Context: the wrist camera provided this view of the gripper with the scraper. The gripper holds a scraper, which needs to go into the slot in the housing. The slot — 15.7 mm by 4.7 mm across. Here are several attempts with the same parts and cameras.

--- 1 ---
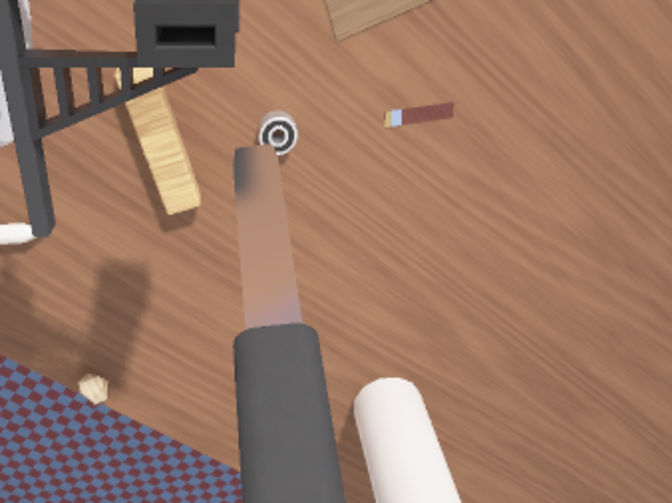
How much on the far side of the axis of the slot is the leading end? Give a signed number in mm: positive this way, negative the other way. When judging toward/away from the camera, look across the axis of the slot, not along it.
23.9
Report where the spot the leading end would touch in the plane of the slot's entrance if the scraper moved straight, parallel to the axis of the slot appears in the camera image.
[252, 130]
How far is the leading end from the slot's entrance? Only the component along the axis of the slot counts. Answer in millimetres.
Can't tell exactly when looking along the axis: probably 2 to 23 mm. A look from the side would help.

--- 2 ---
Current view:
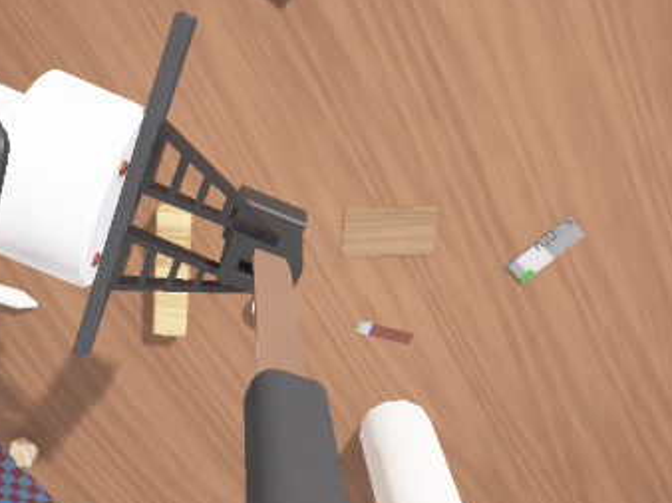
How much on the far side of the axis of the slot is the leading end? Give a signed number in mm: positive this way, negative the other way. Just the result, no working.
-15.6
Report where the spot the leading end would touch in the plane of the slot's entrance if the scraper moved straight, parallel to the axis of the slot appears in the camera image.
[272, 232]
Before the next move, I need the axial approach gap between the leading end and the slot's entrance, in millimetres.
20.8

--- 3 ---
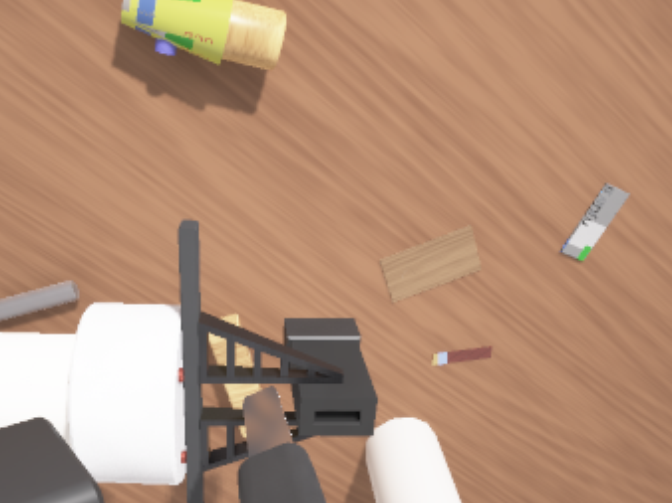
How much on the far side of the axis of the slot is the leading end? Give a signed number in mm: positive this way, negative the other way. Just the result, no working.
-17.3
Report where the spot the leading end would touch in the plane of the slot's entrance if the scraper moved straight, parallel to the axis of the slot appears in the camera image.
[258, 387]
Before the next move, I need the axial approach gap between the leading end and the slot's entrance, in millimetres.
2.9
